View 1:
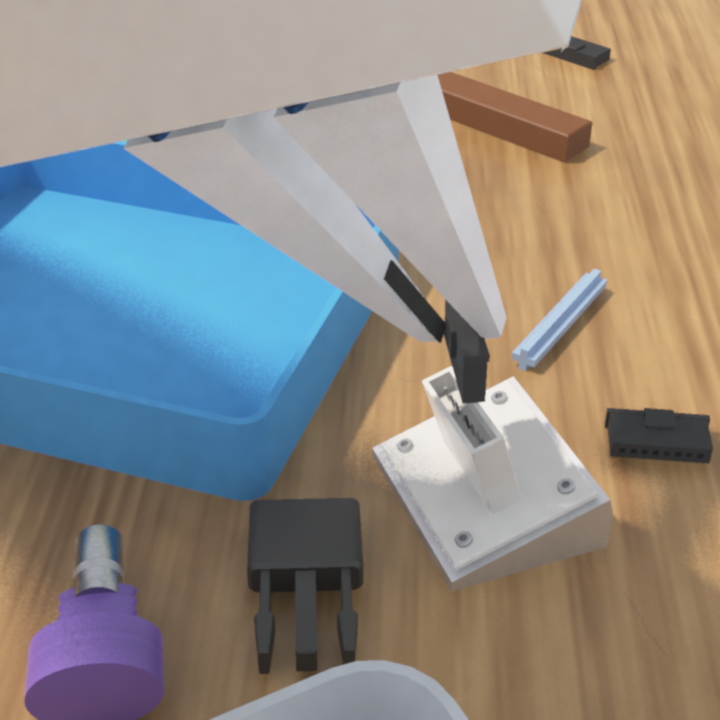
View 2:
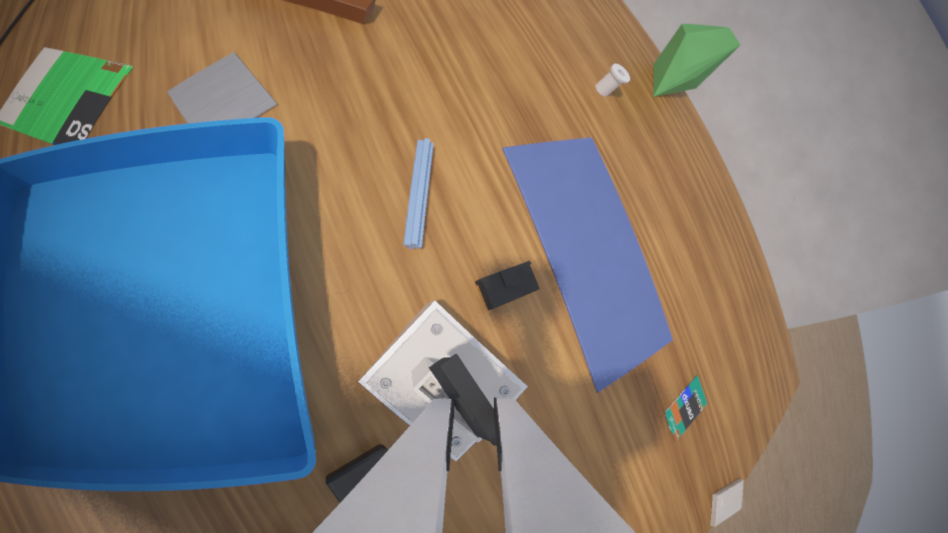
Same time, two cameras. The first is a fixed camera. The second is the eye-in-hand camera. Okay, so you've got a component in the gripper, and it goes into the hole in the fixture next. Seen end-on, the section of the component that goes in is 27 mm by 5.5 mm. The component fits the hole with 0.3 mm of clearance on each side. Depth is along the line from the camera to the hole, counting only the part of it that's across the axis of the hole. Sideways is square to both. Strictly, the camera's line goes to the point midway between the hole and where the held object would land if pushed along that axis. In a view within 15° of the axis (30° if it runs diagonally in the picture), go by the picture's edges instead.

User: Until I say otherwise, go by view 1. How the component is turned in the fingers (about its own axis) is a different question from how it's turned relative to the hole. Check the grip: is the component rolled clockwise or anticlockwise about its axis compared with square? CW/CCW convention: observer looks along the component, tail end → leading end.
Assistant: anticlockwise
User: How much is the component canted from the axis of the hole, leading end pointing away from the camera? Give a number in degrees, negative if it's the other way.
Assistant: -4
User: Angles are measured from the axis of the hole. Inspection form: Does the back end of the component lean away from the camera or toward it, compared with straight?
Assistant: The back end leans 4° away from the camera.
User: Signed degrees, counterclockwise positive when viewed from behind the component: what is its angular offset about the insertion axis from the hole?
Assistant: -15
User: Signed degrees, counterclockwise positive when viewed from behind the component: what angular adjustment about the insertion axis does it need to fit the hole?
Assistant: +15
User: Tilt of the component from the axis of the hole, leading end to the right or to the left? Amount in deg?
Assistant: 16° left
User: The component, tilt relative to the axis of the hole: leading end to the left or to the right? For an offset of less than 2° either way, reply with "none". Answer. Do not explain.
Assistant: left
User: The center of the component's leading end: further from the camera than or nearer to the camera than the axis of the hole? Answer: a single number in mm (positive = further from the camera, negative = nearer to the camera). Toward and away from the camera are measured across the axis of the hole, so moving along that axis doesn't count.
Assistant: 5.1
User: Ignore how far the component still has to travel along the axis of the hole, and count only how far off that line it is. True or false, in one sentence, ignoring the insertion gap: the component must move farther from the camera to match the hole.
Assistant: False, it must not move farther from the camera.
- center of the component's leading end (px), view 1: (463, 369)
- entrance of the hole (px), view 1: (461, 408)
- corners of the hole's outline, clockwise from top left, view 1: (428, 381), (449, 371), (497, 437), (474, 448)
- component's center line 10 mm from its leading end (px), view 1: (465, 335)
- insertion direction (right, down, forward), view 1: [0.28, 0.70, 0.66]
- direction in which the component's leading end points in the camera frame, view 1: [0.02, 0.80, 0.60]
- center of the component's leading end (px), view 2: (458, 397)
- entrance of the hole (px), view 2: (455, 408)
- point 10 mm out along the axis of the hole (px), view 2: (459, 418)
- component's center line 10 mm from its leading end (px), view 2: (470, 400)
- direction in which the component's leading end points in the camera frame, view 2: [-0.37, 0.23, 0.90]
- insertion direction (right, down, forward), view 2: [-0.19, 0.02, 0.98]
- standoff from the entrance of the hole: 7.5 mm
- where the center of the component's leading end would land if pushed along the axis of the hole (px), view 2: (455, 390)
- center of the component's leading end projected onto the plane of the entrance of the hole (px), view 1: (470, 390)
